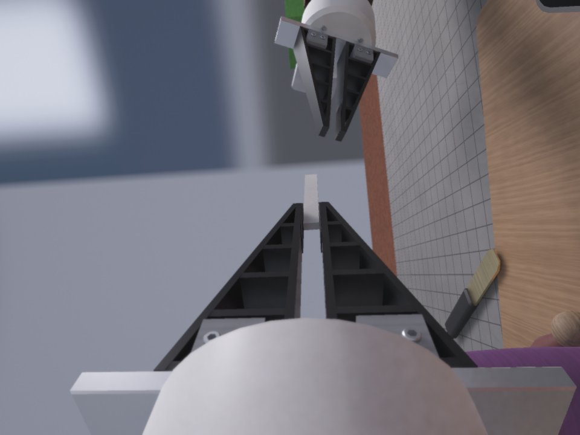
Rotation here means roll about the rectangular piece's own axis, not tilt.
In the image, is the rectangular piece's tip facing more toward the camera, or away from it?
Away
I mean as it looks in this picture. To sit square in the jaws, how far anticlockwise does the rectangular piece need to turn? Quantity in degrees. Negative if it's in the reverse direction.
-1.8
